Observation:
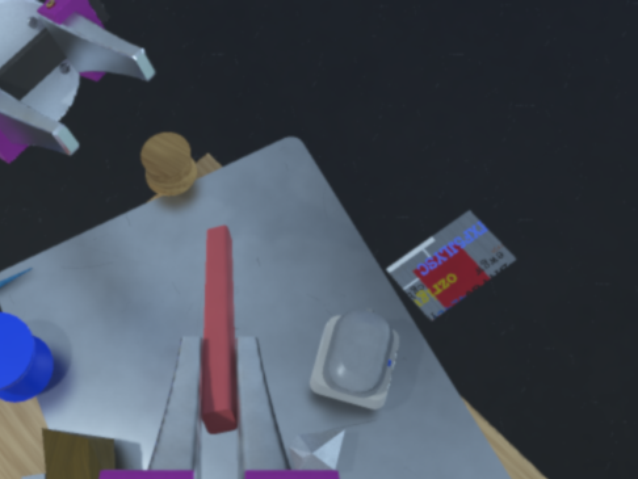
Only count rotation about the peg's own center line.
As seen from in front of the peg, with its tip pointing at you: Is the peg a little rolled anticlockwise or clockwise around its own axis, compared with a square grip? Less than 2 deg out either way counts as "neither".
Clockwise
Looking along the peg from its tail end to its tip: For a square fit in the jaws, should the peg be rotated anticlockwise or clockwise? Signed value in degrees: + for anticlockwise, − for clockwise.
-16
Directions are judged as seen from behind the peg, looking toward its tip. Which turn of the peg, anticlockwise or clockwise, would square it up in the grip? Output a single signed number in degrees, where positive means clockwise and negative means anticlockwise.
16
